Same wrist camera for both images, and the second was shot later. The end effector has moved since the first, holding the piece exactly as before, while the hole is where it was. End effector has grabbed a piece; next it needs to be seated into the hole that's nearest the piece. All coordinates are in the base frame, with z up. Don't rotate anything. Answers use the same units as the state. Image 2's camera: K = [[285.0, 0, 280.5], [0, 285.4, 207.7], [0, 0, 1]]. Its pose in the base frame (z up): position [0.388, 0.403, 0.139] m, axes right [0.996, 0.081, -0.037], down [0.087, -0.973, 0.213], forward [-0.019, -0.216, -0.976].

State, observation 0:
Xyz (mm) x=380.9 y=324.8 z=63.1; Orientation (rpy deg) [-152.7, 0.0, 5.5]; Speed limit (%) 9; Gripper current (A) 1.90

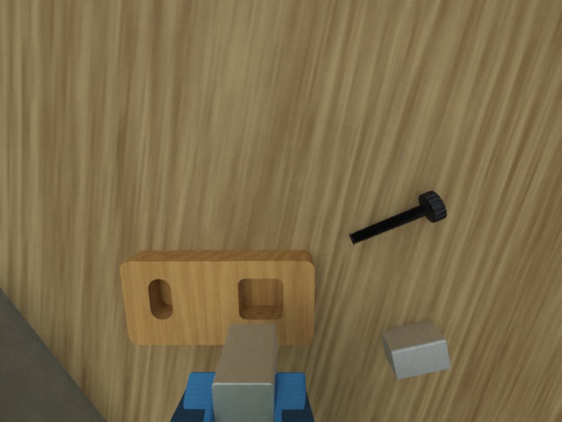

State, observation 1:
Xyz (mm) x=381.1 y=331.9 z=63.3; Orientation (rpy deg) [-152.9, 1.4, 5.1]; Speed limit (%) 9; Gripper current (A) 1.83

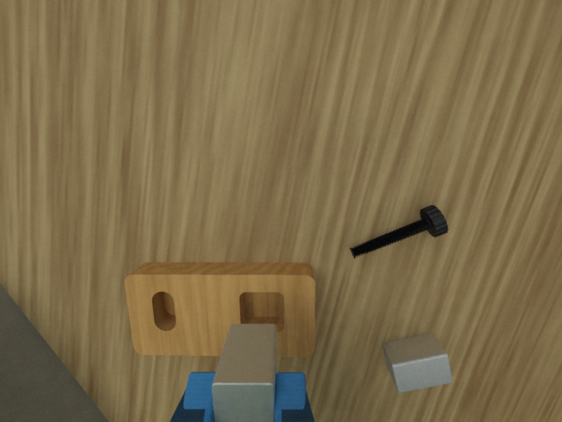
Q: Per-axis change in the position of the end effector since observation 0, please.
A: x=0.2 y=7.1 z=0.2

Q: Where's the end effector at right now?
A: x=381.1 y=331.9 z=63.3
